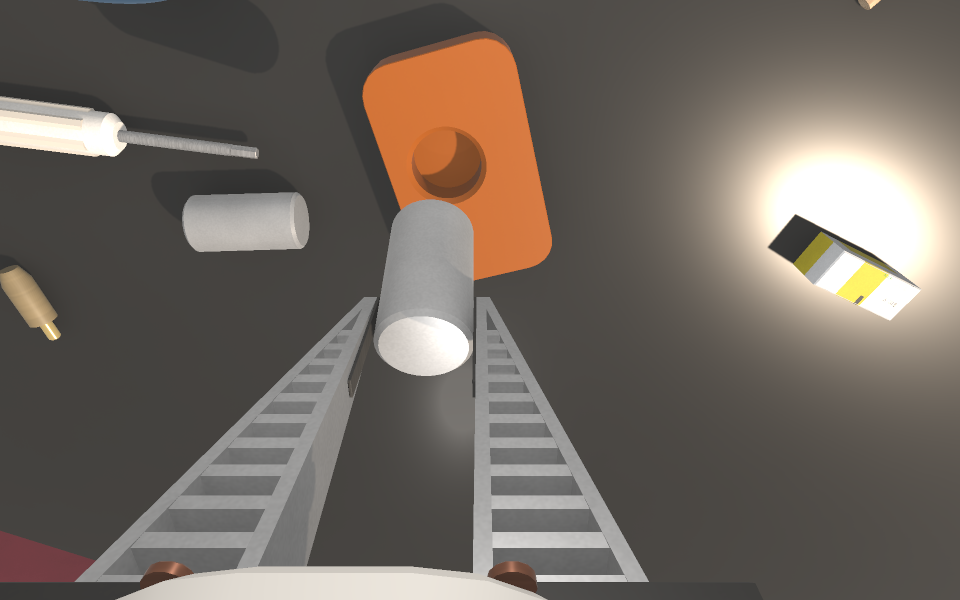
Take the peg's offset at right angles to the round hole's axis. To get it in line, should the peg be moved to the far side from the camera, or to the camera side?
To the far side from the camera, 3 mm.

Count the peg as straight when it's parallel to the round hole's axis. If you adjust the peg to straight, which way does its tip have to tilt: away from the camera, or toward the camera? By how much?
Away from the camera, 12 degrees

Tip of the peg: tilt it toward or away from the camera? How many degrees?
Away, 12°

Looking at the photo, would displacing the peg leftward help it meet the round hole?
No
